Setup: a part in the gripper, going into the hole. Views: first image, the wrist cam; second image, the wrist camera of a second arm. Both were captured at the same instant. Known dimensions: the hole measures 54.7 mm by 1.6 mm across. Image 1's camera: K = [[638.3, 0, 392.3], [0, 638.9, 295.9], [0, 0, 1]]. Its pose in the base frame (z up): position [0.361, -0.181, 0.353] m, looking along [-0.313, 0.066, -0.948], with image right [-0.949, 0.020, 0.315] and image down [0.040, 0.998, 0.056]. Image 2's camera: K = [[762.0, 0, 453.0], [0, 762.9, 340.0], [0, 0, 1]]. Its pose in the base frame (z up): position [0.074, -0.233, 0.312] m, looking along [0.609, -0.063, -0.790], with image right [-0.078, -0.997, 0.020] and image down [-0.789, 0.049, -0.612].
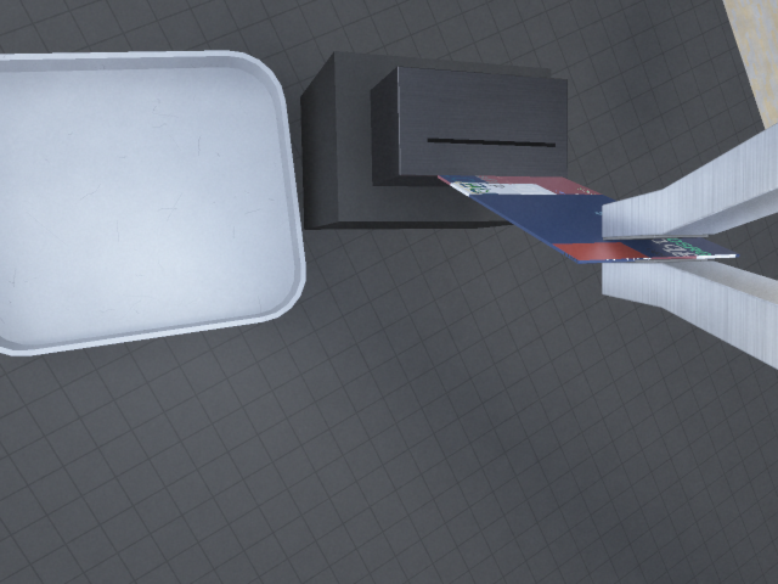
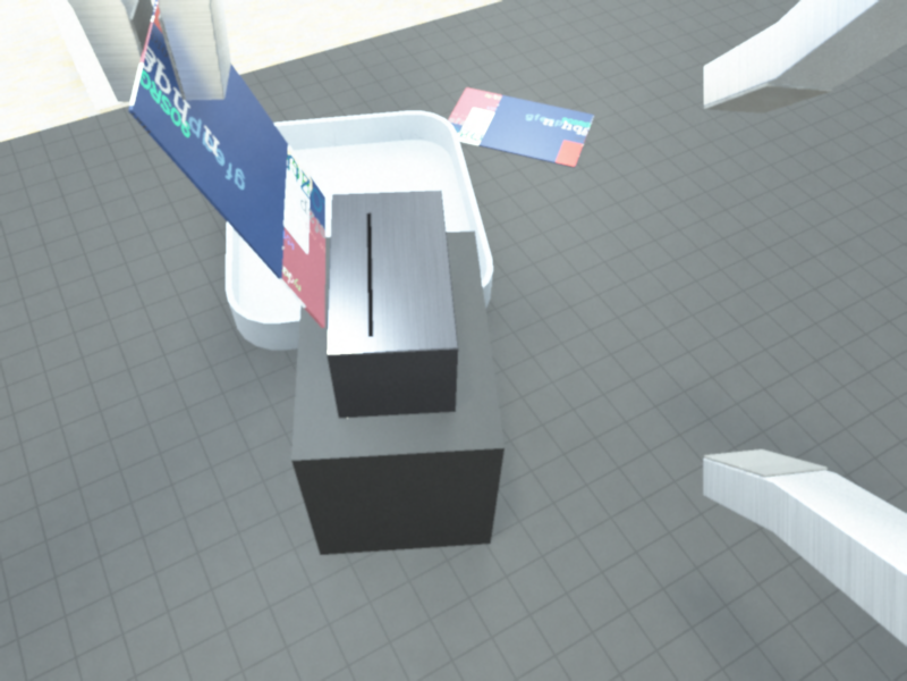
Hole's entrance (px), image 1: (493, 142)
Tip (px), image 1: (502, 177)
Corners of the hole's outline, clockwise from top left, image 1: (428, 137), (553, 143), (553, 147), (429, 142)
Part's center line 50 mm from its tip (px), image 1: (582, 217)
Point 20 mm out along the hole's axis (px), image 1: (519, 133)
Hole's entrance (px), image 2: (369, 270)
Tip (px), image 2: (324, 259)
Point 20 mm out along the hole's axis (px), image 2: (365, 225)
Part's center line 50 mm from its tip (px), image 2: (236, 146)
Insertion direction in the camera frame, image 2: [-0.02, 0.61, 0.79]
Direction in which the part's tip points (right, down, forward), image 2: [0.33, 0.51, 0.79]
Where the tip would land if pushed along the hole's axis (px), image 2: (326, 273)
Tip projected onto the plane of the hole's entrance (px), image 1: (494, 179)
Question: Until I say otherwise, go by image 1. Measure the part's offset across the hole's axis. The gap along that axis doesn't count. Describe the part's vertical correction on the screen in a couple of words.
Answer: Move it up
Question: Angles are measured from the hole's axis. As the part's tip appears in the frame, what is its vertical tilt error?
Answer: Tip tilted up
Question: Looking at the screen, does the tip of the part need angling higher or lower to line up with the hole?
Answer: Lower
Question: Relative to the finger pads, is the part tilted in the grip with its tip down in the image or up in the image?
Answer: Up
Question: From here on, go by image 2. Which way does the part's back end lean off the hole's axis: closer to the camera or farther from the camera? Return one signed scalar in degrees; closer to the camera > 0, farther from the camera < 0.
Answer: 1
